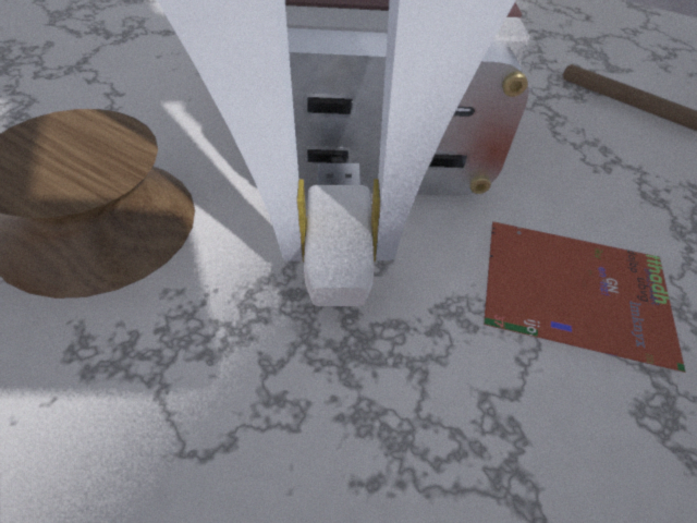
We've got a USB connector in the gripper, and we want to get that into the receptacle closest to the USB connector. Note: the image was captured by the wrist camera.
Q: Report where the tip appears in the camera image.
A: (339, 169)
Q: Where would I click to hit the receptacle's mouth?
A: (327, 156)
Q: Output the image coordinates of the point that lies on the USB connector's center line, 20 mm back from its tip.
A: (339, 218)
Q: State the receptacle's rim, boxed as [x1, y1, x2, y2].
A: [307, 148, 348, 163]
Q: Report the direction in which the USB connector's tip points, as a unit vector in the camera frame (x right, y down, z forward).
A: [0.00, -0.78, 0.62]
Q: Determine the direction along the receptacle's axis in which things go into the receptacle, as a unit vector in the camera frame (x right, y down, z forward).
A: [-0.01, -0.76, 0.65]
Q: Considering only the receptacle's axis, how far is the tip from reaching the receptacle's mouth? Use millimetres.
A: 7 mm
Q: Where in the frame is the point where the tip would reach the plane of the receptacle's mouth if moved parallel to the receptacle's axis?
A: (338, 154)
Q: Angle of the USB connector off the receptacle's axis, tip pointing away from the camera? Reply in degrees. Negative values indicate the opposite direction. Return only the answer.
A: -2
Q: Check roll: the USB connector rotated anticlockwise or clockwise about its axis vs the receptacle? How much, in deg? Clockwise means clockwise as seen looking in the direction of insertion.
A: 3 degrees anticlockwise
